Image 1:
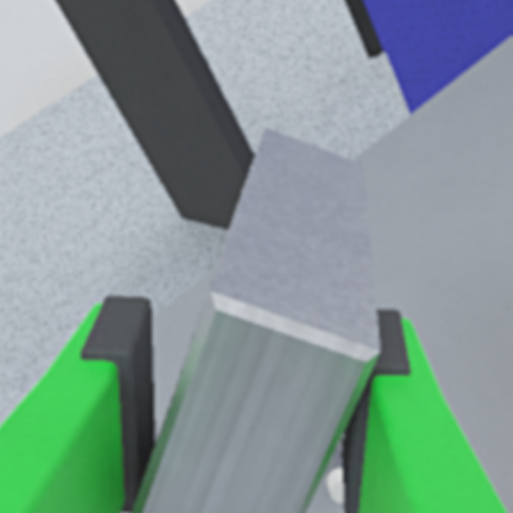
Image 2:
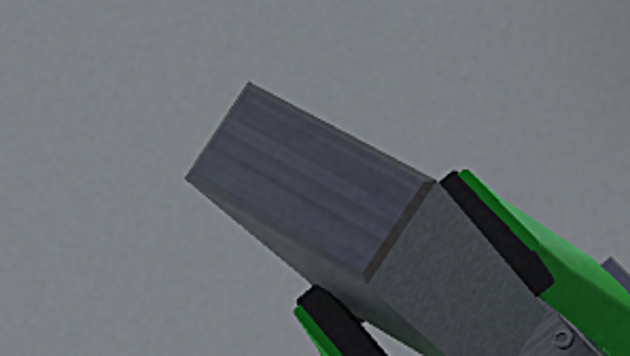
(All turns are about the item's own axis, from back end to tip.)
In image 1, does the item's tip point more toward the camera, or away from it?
Away

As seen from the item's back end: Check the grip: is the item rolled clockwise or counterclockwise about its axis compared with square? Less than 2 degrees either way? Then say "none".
Clockwise
